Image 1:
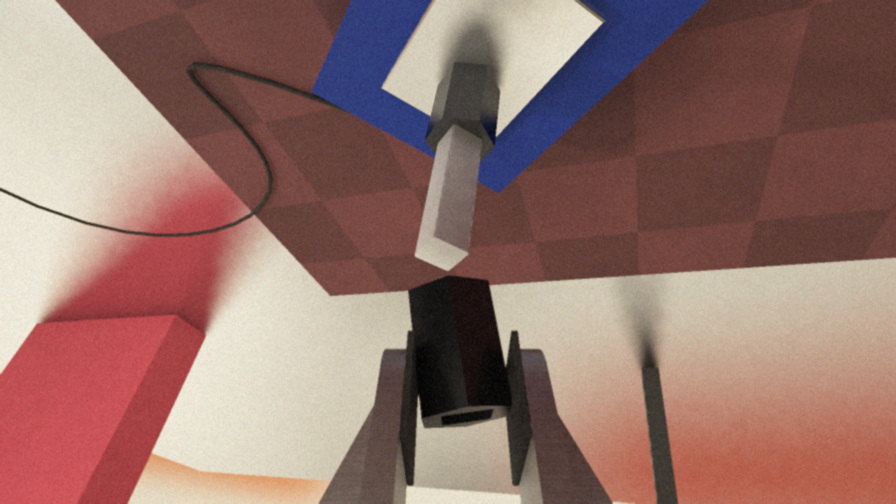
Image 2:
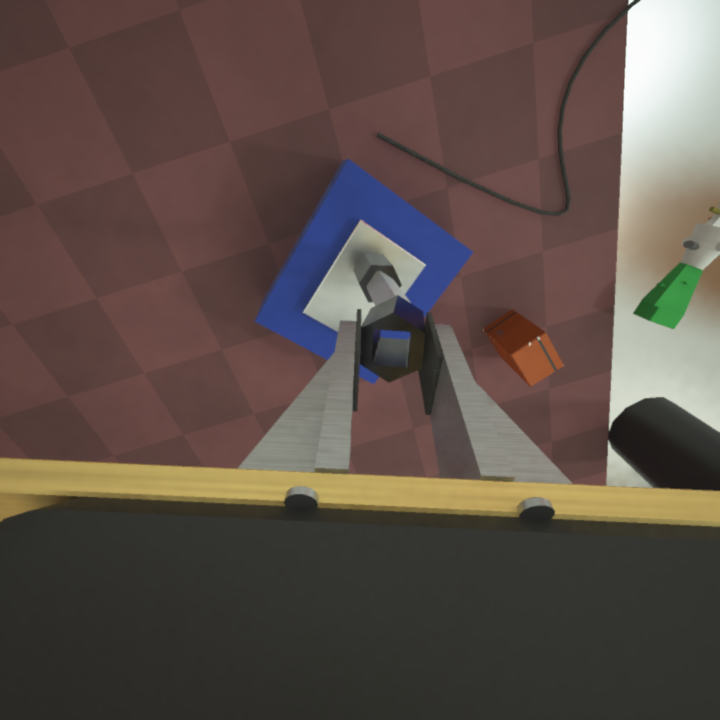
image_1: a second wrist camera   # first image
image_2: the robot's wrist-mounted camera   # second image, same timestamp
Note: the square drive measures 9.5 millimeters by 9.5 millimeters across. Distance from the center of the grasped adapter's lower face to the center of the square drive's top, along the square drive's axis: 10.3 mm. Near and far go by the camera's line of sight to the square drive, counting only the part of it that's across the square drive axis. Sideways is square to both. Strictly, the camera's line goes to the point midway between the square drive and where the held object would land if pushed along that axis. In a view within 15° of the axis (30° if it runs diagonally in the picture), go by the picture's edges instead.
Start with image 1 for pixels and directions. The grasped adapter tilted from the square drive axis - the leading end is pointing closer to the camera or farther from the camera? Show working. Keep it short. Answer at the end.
If it were straight, the grasped adapter would be seen about 59° from end-on
It's seen about 65° from end-on
Its back end leans 65 - 59 = 6° farther from the camera, so its leading end points closer to the camera
Answer: closer

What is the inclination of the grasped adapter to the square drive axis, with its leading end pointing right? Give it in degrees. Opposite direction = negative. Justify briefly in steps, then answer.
Leading end at (448, 294)
20 mm back along its center line: (462, 385)
If it were straight, that would be at (435, 381)
The difference has a component of 27.2 px right
At about 5.11 px/mm, that's 27.2 / 5.11 = 5.3 mm
Its back end leans asin(5.3 / 20) = 15° that way, so its leading end points left
Answer: -15

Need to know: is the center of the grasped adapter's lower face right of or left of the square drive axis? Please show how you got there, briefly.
Leading end at (448, 294), square drive at (441, 254)
Gap along the axis ≈ 10.3 mm
Pushed straight on, it lands at (454, 256)
Its miss has a component of 13.0 px right
Scale that way ≈ 4.32 px/mm
Offset = 13.0 / 4.32 = 3.0 mm
Answer: right

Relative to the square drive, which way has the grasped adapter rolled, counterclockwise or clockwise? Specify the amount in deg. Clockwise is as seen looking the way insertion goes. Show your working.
Across its leading end, its midline runs from (409, 299) to (487, 289)
Matched to the square drive, that would run from (414, 289) to (480, 298)
So it's rolled about 32° counterclockwise
Answer: counterclockwise, 32°
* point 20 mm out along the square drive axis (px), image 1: (428, 332)
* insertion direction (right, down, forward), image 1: [0.13, -0.80, 0.59]
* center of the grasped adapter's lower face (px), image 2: (395, 324)
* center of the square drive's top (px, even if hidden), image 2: (398, 313)
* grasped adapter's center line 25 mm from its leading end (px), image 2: (391, 347)
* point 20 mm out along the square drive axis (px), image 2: (411, 336)
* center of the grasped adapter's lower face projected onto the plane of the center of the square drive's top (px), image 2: (390, 313)

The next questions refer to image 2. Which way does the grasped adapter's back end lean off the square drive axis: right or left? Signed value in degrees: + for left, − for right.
9

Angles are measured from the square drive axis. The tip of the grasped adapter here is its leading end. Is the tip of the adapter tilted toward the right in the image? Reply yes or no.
yes
